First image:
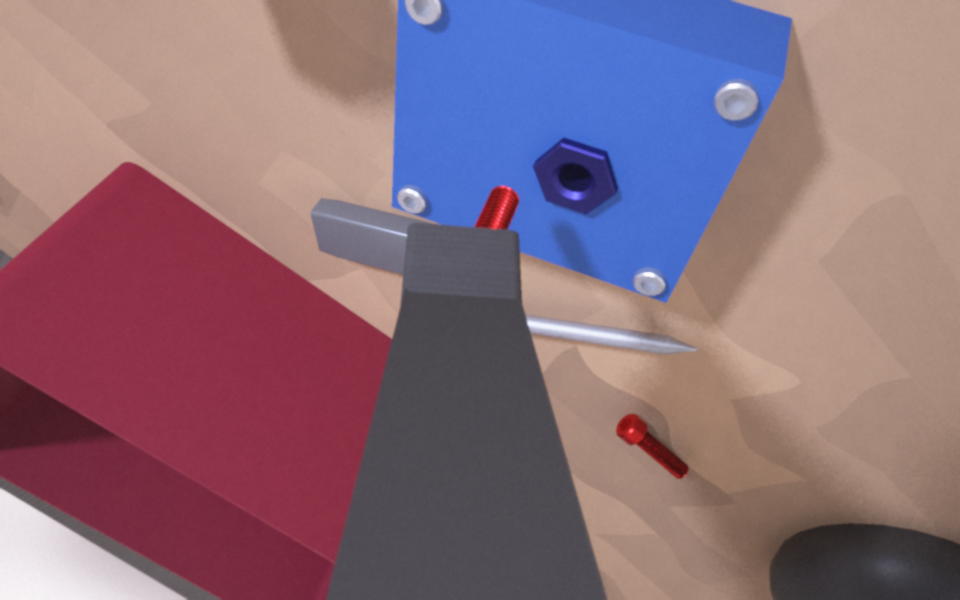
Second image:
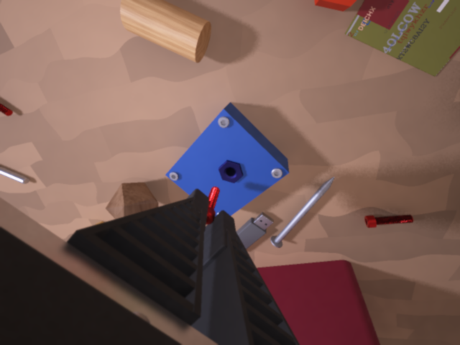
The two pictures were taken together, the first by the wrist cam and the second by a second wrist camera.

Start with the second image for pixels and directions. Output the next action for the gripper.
Tilt the held bolt's back end 3° to the left, pivoting on its tip. Shift the held bolt 5 mm to the right and 10 mm nearer to the camera. Then guide it straight in.
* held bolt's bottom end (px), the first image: [505, 197]
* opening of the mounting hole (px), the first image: [573, 181]
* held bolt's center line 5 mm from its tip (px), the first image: [497, 214]
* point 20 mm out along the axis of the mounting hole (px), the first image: [544, 247]
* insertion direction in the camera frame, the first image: [0.34, -0.70, 0.62]
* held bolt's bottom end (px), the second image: [215, 190]
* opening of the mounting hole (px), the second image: [230, 172]
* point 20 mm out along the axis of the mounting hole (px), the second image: [224, 188]
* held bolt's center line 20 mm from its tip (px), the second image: [208, 209]
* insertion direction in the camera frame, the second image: [0.21, -0.48, 0.85]
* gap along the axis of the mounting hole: 12 mm
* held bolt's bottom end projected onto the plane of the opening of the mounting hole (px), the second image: [219, 181]
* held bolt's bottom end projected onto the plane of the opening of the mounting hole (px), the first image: [523, 161]
